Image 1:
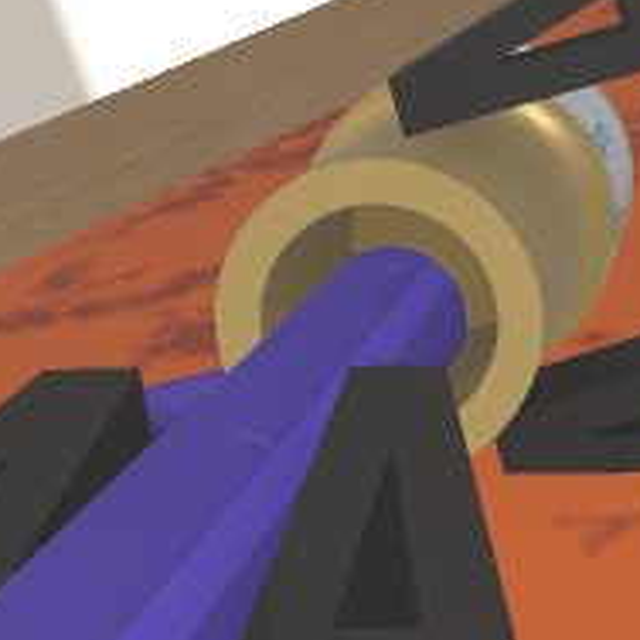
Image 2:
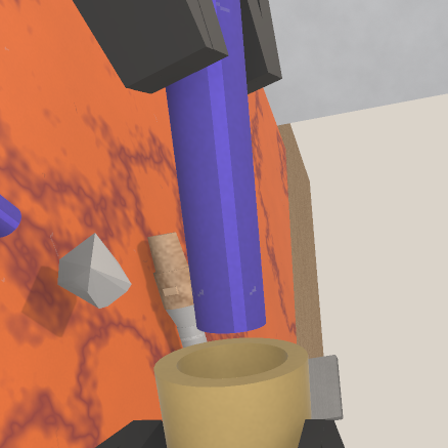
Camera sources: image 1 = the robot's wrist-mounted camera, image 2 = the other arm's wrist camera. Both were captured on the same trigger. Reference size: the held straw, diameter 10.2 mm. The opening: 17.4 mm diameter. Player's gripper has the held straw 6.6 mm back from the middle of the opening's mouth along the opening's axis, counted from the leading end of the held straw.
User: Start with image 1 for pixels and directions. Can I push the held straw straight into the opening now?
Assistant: Yes. It's lined up and straight, so guide it straight in.
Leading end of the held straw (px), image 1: (392,319)
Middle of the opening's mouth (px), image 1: (379,321)
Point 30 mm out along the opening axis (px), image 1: (265,459)
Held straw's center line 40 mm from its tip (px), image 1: (215,540)
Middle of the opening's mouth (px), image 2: (233,359)
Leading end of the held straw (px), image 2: (232,324)
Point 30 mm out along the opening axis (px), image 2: (211,158)
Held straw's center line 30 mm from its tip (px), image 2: (208,103)
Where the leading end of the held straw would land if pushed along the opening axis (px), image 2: (236,364)
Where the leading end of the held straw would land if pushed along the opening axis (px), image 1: (410,296)
